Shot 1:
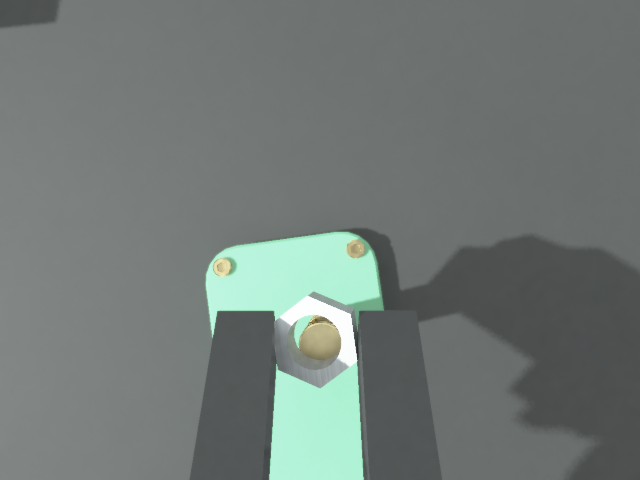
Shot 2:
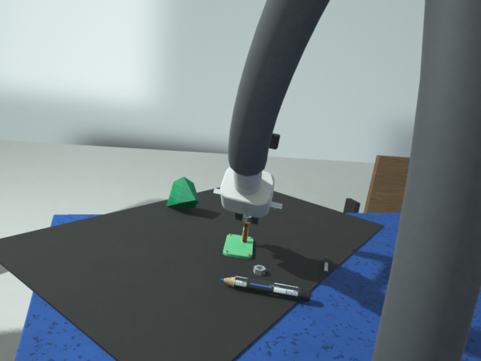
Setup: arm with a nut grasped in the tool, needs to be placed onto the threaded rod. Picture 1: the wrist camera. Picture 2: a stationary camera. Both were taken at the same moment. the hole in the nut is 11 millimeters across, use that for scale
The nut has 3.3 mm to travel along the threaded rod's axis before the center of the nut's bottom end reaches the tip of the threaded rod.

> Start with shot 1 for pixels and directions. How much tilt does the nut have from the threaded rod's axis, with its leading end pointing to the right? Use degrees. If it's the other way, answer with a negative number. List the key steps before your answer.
Leading end at (319, 334)
10 mm back along its center line: (312, 343)
If it were straight, that would be at (317, 340)
The difference has a component of 5.0 px to the left
At about 5.14 px/mm, that's 5.0 / 5.14 = 1.0 mm
Its back end leans asin(1.0 / 10) = 6° that way, so its leading end points to the right
So: 6
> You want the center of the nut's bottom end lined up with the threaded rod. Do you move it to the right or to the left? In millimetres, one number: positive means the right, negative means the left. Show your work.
Leading end at (319, 334), threaded rod at (321, 345)
Gap along the axis ≈ 3.3 mm
Pushed straight on, it lands at (320, 332)
Its miss has a component of 0.6 px to the left
Scale that way ≈ 4.62 px/mm
Offset = 0.6 / 4.62 = 0.1 mm
So: 0.1
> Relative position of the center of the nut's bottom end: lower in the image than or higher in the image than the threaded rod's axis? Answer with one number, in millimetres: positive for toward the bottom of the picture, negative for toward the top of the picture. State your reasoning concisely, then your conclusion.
Leading end at (319, 334), threaded rod at (321, 345)
Gap along the axis ≈ 3.3 mm
Pushed straight on, it lands at (320, 332)
Its miss has a component of 12.5 px toward the top of the picture
Scale that way ≈ 4.65 px/mm
Offset = 12.5 / 4.65 = 2.7 mm
So: -2.7
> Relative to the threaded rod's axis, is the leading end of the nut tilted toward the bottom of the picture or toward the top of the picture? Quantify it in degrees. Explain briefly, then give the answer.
Leading end at (319, 334)
10 mm back along its center line: (312, 343)
If it were straight, that would be at (317, 340)
The difference has a component of 3.6 px toward the bottom of the picture
At about 5.17 px/mm, that's 3.6 / 5.17 = 0.7 mm
Its back end leans asin(0.7 / 10) = 4° that way, so its leading end points toward the top of the picture
So: up, 4°
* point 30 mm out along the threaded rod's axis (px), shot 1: (313, 369)
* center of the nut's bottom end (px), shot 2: (247, 220)
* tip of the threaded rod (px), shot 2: (246, 222)
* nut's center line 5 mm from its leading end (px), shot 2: (247, 217)
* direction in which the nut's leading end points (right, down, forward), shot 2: [-0.02, 0.96, 0.29]
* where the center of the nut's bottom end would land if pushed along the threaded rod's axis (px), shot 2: (247, 222)
